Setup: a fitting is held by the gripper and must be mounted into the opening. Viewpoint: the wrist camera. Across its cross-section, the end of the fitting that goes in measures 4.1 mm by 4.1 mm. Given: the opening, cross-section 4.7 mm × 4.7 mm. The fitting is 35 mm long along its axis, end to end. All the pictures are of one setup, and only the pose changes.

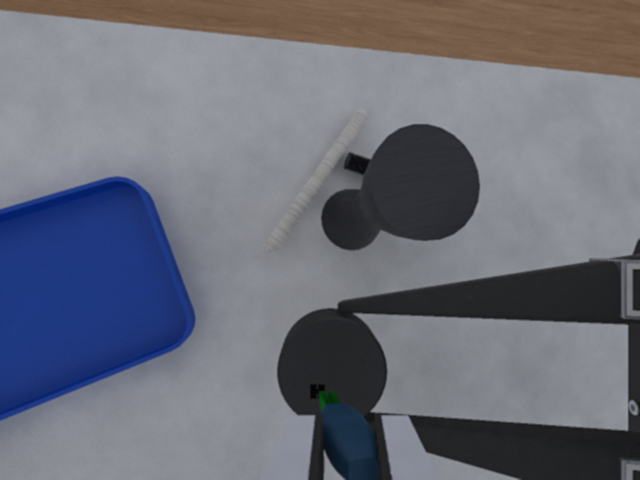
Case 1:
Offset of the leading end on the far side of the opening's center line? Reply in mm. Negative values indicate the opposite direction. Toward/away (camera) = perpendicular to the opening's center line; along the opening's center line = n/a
-3
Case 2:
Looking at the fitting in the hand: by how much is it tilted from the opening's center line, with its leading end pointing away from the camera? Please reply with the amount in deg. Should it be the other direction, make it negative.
0
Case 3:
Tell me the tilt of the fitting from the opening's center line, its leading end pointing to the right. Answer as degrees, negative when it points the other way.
-10
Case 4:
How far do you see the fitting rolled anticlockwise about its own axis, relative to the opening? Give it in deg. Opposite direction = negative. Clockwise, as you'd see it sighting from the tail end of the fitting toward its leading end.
2

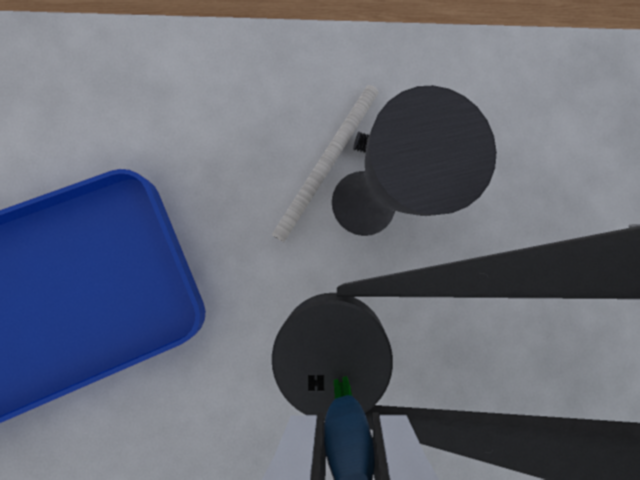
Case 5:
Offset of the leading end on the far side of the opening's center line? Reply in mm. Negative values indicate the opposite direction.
-1
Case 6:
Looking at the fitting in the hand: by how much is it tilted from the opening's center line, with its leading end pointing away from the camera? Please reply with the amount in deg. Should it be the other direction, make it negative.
-9
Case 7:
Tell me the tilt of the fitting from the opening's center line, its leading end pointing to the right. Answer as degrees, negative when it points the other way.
-5
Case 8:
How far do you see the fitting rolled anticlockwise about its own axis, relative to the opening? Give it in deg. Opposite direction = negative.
15

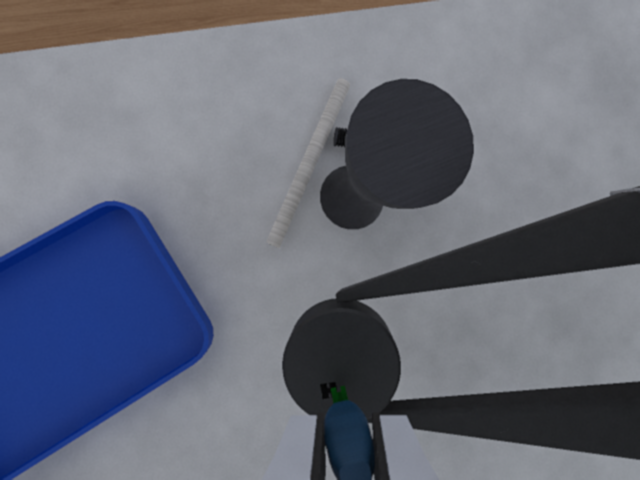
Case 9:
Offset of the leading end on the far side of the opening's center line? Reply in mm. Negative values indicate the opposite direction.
-1
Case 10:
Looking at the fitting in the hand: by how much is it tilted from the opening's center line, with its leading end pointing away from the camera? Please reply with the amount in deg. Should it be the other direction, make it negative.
1
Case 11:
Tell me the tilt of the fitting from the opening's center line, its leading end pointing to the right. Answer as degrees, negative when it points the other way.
-5
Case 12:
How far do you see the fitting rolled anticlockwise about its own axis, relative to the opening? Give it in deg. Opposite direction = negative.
2

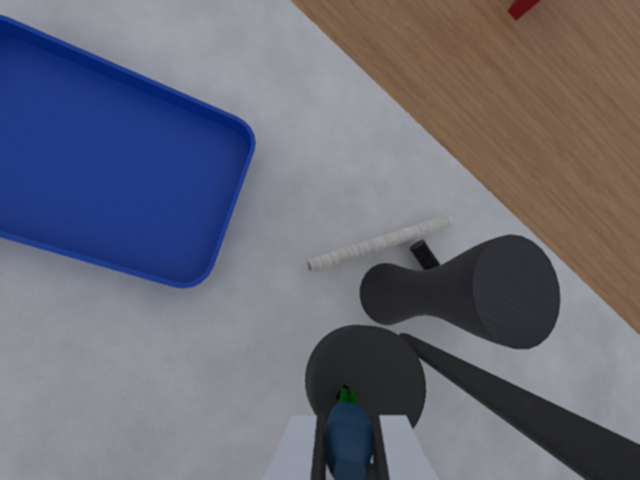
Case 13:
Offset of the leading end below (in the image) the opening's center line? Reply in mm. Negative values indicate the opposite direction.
0
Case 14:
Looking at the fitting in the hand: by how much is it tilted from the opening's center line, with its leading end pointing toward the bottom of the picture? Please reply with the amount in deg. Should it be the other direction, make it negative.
-11
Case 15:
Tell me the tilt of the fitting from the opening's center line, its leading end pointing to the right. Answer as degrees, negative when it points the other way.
12
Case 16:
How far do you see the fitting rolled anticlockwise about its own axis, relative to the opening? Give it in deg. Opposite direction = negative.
26

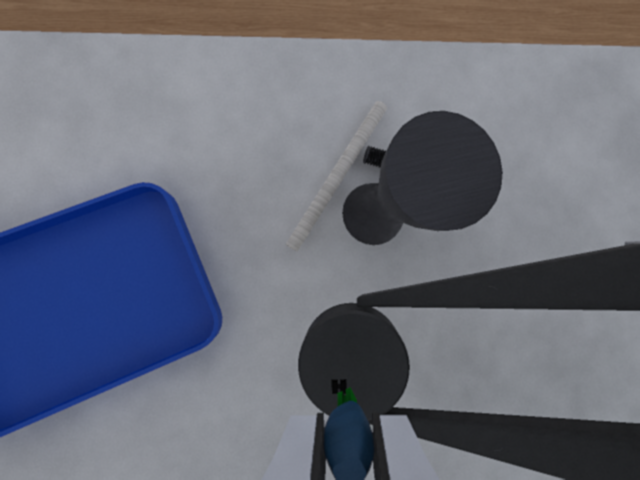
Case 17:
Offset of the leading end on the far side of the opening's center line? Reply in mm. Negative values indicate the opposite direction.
-1
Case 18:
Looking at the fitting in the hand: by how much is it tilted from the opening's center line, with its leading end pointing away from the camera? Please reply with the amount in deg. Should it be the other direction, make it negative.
0
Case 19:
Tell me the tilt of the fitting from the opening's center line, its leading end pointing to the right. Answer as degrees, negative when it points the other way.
0
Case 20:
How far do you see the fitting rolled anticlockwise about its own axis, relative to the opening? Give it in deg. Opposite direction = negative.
25

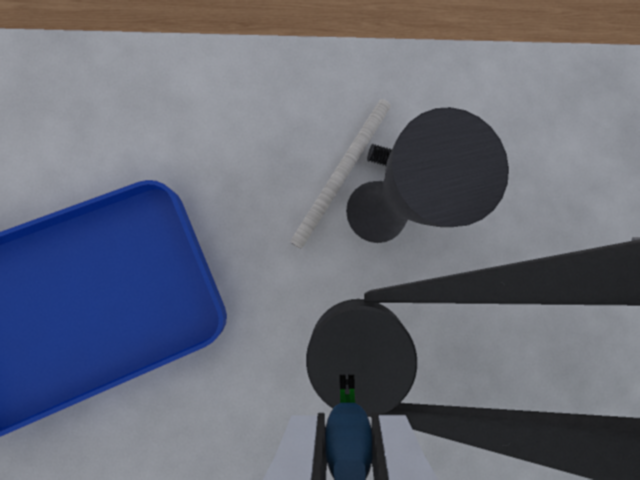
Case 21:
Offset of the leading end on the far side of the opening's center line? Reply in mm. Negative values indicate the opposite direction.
0
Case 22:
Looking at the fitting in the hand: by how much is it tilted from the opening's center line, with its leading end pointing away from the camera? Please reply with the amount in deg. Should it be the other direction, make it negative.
0
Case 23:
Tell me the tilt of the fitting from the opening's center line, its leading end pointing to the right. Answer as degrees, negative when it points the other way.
0
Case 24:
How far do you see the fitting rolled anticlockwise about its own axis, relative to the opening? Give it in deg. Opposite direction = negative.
0

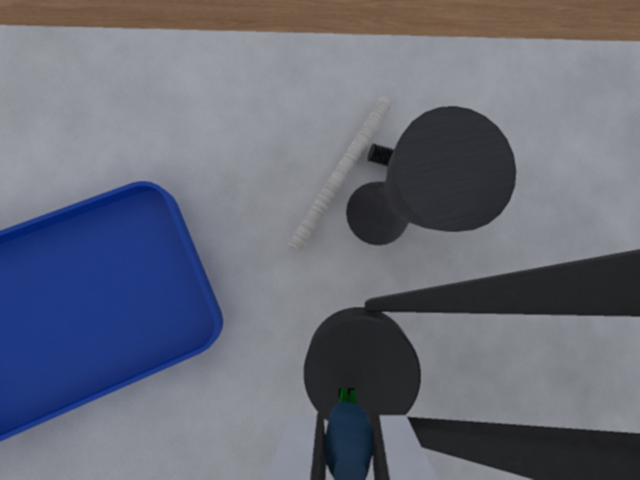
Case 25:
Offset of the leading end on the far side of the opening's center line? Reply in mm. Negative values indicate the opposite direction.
-2
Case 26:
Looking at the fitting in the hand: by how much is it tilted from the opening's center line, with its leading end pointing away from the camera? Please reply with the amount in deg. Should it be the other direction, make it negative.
0
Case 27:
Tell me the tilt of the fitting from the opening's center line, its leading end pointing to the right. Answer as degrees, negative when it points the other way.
0
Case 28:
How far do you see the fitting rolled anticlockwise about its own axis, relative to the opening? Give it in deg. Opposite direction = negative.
-13

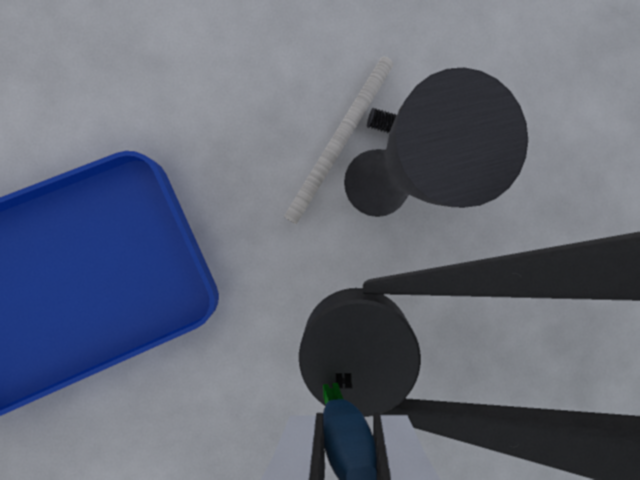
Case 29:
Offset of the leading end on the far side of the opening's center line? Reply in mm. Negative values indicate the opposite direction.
2
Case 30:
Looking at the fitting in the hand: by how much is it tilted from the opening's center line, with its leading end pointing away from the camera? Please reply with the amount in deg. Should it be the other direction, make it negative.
1
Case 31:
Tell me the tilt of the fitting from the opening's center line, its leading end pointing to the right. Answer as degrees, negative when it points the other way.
-12
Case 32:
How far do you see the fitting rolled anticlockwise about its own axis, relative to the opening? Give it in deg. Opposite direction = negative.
0
